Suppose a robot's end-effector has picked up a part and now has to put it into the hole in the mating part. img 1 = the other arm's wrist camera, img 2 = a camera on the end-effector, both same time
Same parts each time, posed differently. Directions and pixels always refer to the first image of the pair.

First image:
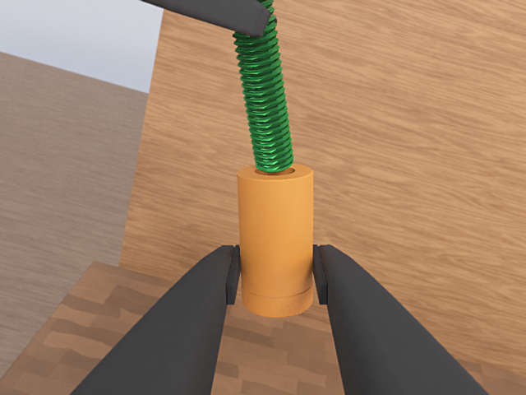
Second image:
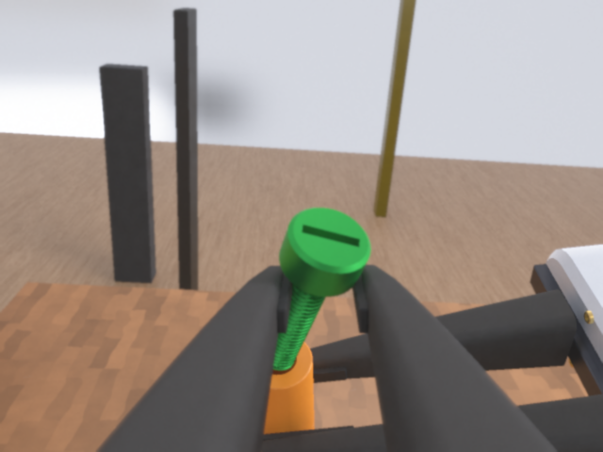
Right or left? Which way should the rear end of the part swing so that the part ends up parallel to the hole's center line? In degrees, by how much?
7° right
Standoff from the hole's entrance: 2.2 mm

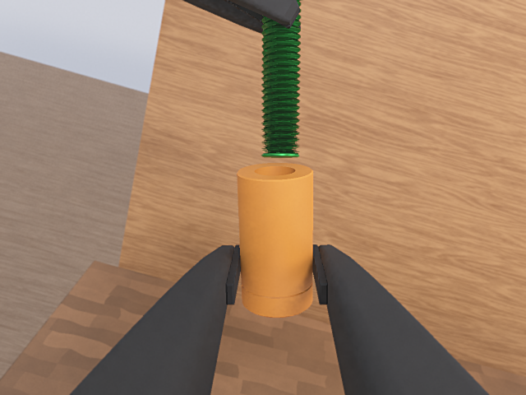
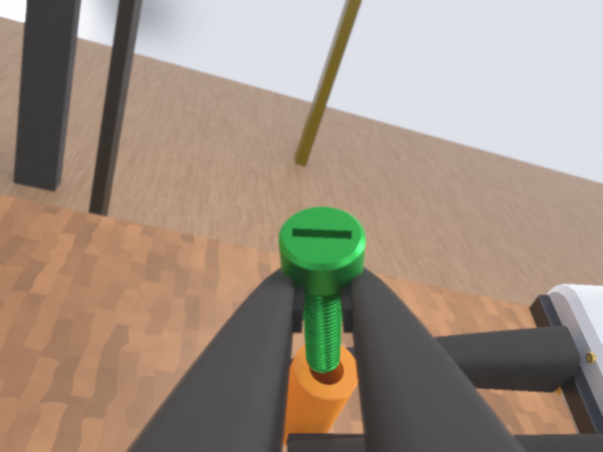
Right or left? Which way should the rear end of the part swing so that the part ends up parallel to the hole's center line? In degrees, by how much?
1° left
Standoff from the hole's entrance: 3.7 mm

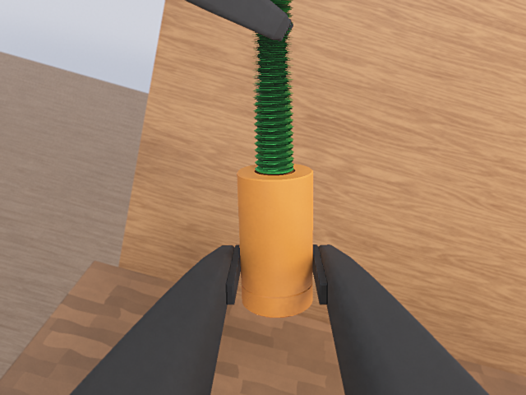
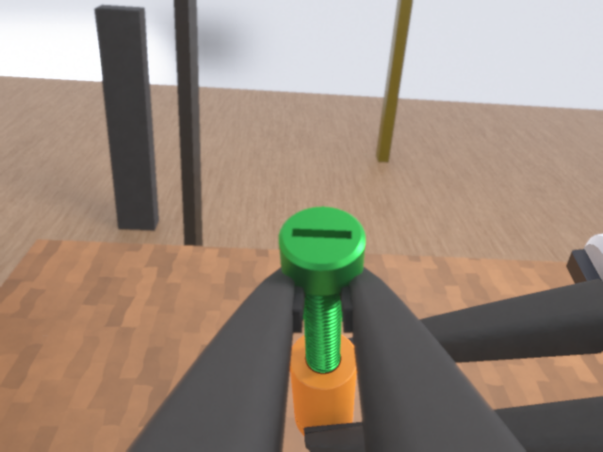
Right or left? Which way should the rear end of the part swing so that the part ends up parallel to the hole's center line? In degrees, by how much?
0°
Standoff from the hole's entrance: 0.2 mm
